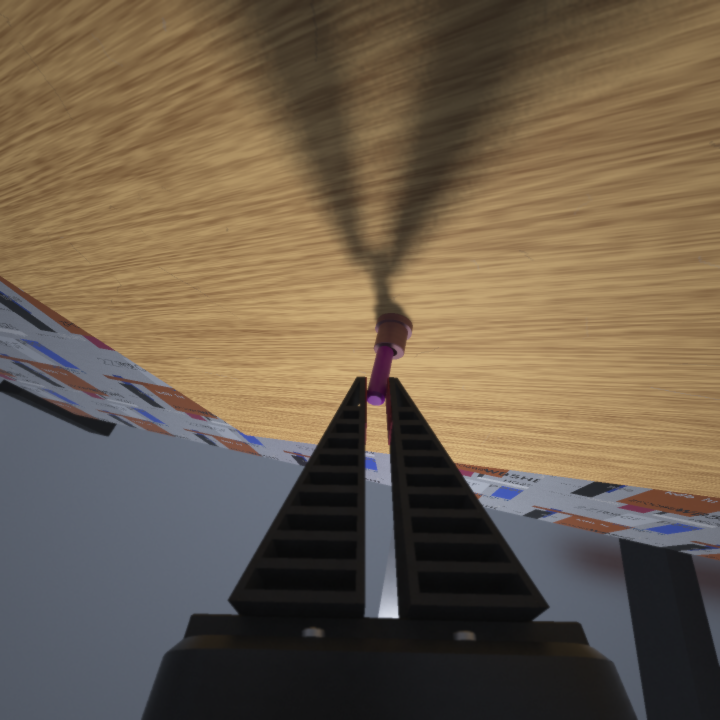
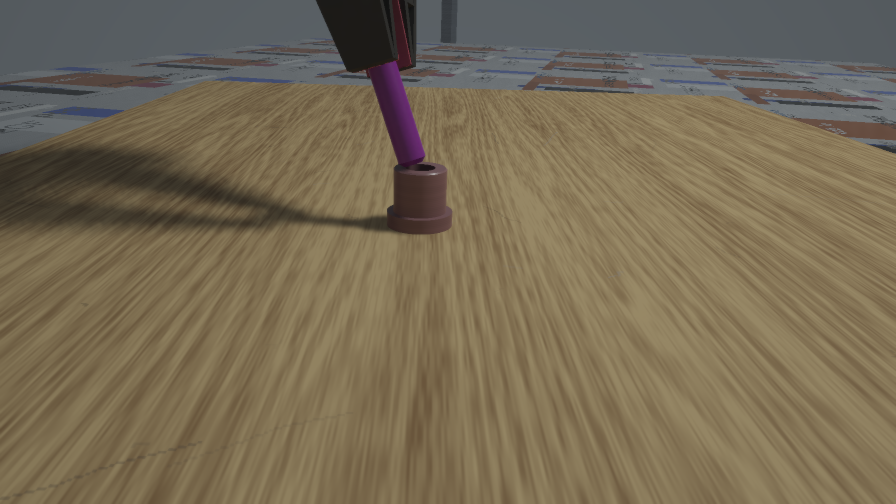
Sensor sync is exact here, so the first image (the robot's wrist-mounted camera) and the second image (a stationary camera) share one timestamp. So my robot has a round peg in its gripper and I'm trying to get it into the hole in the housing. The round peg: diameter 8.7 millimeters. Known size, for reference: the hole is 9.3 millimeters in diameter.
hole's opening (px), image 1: (388, 351)
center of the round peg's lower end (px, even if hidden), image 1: (385, 351)
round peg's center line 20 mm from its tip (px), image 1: (380, 375)
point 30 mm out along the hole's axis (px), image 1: (377, 402)
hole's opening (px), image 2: (420, 167)
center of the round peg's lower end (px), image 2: (413, 164)
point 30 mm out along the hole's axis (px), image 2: (422, 66)
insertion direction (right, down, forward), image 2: [-0.03, 0.94, 0.35]
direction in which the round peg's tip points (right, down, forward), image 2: [0.30, 0.93, 0.20]
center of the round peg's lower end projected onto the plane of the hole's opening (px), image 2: (413, 168)
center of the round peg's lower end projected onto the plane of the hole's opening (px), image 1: (385, 349)
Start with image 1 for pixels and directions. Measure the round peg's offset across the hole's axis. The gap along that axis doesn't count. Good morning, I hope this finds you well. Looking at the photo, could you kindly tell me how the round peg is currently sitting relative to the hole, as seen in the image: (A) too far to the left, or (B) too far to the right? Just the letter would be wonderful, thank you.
A
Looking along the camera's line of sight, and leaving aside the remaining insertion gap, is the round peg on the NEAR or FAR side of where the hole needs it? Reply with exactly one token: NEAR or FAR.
NEAR
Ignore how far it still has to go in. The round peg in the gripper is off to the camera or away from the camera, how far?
To the camera, 1.6 mm.
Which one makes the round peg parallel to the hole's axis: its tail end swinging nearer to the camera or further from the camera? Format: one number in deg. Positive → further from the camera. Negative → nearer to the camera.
+21
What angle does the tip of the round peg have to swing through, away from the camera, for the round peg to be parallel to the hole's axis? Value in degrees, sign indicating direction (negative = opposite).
-21
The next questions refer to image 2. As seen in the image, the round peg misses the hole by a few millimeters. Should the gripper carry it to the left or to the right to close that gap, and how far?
To the right, 2.2 mm
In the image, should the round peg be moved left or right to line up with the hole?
Right
